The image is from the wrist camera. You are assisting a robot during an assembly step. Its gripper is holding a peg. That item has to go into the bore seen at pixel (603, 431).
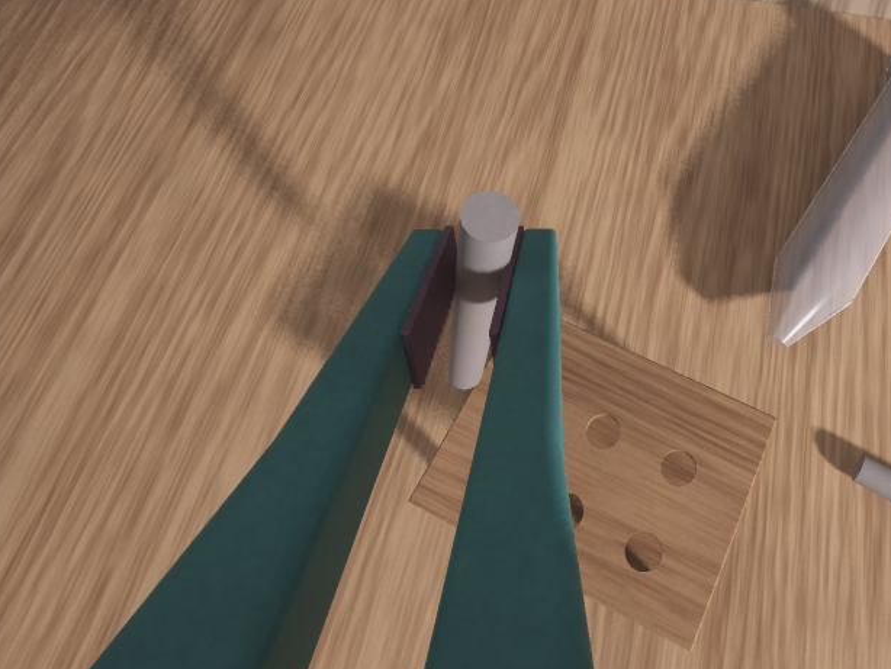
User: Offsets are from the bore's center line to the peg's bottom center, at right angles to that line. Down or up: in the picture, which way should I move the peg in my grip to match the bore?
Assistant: down
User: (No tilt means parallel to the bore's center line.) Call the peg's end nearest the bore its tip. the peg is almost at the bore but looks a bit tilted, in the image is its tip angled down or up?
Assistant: its tip is angled down.
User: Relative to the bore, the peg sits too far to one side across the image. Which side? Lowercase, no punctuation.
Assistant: left
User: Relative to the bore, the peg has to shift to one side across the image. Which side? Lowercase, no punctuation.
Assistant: right
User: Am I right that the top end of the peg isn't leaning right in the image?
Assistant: No
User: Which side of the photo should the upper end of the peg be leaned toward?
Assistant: The left.
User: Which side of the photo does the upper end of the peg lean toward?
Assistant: The right.
